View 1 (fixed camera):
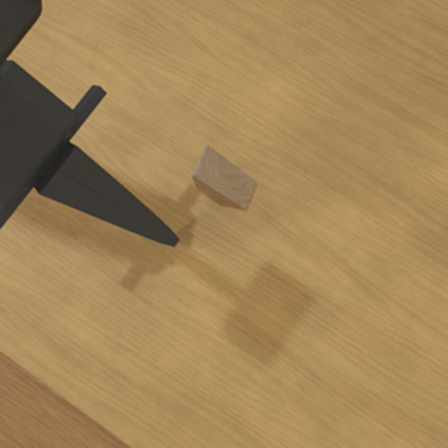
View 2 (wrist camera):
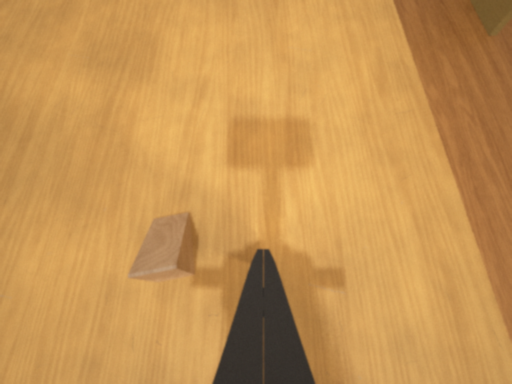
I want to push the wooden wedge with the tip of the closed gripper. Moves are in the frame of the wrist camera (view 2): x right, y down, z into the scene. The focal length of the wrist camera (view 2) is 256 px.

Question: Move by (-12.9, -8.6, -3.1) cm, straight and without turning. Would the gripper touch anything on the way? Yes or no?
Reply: No
